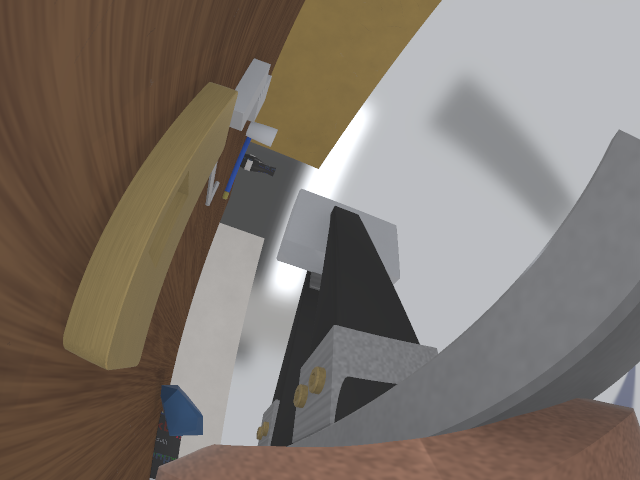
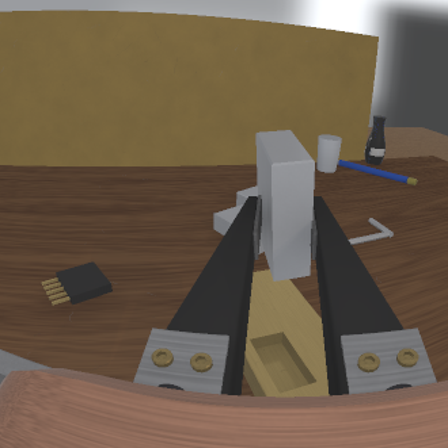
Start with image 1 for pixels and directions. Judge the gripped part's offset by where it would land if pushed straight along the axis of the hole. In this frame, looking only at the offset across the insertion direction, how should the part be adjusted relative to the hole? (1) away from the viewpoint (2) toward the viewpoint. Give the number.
2

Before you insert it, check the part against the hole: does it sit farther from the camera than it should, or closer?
Farther

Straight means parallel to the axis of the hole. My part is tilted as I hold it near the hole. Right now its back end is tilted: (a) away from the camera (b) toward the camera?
b

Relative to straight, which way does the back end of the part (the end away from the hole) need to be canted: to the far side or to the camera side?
Far side

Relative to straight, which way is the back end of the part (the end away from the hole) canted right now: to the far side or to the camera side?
Camera side

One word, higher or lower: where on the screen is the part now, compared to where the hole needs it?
higher

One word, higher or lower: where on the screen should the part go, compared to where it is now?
lower

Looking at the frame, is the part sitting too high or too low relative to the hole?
Too high
